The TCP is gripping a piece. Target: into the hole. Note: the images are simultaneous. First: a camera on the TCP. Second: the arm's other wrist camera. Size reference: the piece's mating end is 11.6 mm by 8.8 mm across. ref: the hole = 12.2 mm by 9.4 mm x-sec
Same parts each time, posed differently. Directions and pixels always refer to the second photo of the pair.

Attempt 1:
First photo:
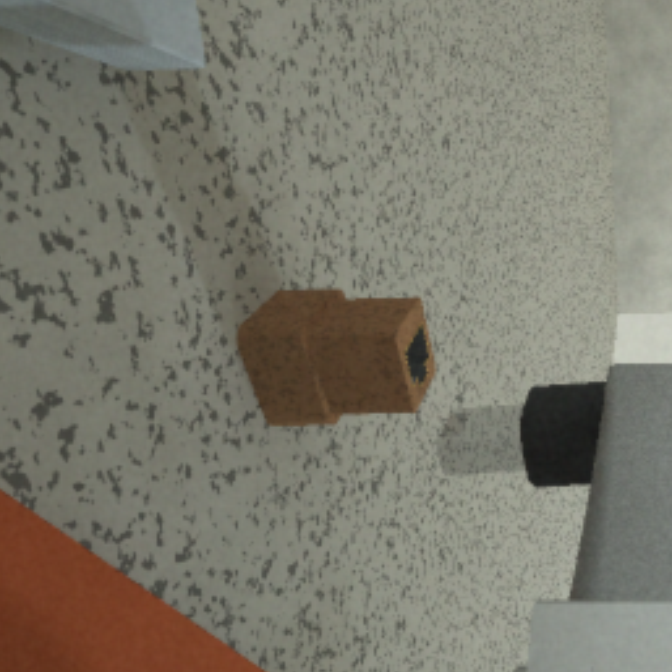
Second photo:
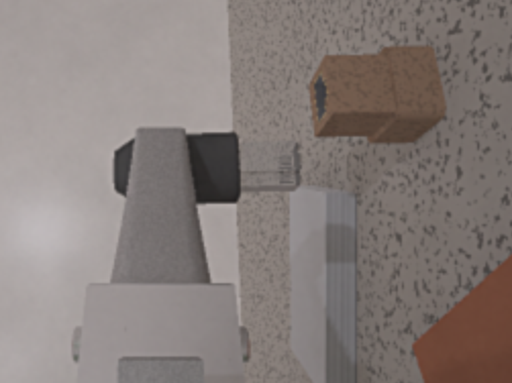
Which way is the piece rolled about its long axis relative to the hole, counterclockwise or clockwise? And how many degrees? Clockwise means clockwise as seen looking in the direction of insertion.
Clockwise, 3.4°

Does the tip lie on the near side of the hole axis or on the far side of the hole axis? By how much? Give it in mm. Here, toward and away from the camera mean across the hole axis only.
Near side, 14.2 mm

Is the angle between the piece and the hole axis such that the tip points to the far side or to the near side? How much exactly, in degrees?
Near side, 2.7°

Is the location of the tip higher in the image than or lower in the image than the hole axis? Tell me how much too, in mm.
Lower, 18.2 mm

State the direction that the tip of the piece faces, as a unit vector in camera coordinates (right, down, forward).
[1.00, -0.03, -0.07]

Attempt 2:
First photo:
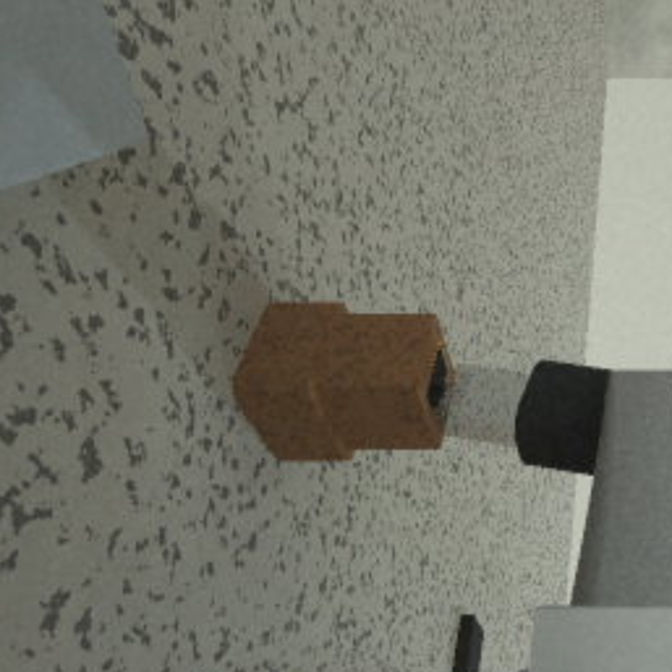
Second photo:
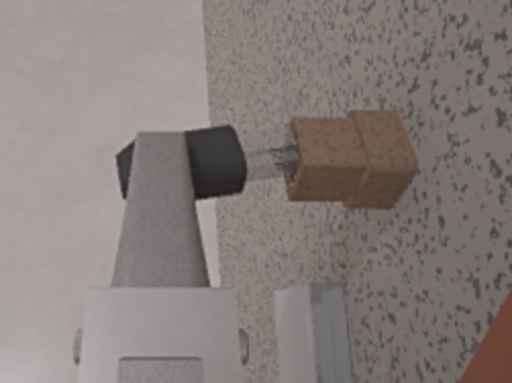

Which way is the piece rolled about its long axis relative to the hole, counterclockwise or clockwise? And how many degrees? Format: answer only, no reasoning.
0.0°

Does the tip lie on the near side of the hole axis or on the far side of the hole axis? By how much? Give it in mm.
Near side, 3.4 mm

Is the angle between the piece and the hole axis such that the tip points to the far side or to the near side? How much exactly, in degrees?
Far side, 7.3°

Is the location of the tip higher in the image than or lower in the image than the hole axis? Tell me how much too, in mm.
Higher, 2.6 mm

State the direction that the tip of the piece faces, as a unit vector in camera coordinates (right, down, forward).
[0.98, -0.15, 0.12]

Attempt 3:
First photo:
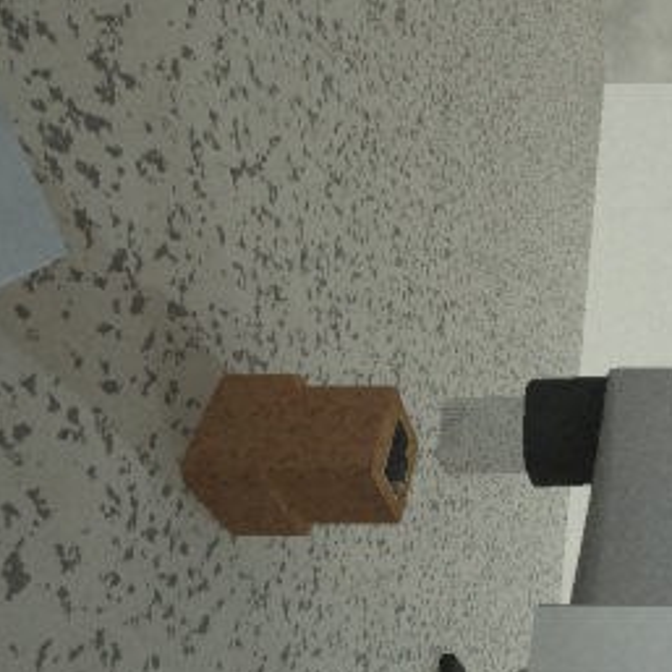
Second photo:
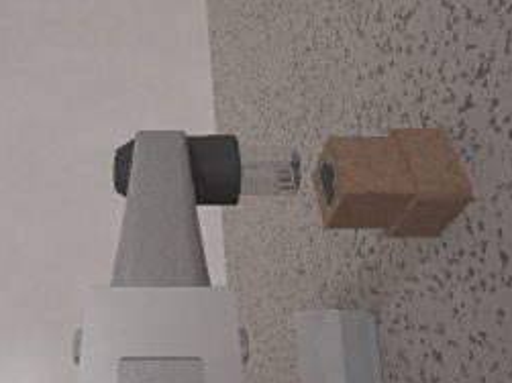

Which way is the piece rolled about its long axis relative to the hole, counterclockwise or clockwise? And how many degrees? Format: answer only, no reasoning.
Counterclockwise, 6.5°

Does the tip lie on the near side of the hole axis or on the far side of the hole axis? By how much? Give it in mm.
Far side, 2.3 mm

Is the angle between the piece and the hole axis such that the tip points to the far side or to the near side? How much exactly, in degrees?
Near side, 2.3°

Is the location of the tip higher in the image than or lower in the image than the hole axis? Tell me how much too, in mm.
Higher, 3.3 mm

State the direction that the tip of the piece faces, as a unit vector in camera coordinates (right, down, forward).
[1.00, 0.00, -0.04]
